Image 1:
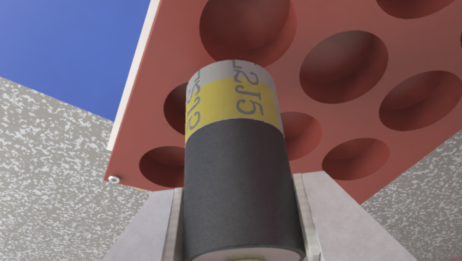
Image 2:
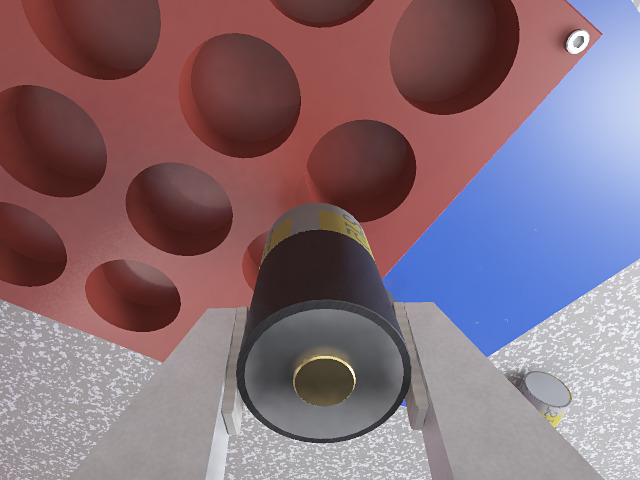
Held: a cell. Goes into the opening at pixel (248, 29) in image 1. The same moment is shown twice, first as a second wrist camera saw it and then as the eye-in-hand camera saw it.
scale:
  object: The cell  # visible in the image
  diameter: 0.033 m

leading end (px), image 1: (230, 92)
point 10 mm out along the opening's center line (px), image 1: (250, 43)
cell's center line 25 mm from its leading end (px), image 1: (235, 148)
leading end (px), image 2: (316, 251)
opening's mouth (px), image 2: (290, 268)
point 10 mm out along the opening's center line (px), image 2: (289, 285)
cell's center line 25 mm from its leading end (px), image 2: (318, 288)
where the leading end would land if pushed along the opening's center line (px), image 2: (315, 229)
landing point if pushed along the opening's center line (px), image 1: (229, 70)
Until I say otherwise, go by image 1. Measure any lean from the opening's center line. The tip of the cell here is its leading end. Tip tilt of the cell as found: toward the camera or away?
As found, the tip is tilted 10° toward the camera.
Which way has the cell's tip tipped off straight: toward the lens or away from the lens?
Toward the lens, by 10°.
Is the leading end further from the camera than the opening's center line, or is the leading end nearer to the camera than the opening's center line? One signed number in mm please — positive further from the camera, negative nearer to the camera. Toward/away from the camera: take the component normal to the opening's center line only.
16.9
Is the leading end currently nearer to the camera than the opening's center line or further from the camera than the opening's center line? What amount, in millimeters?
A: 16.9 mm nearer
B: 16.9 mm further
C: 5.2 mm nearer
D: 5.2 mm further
B
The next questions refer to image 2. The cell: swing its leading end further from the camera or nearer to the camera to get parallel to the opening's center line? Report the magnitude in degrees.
10° nearer
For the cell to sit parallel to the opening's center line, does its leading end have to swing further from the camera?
no
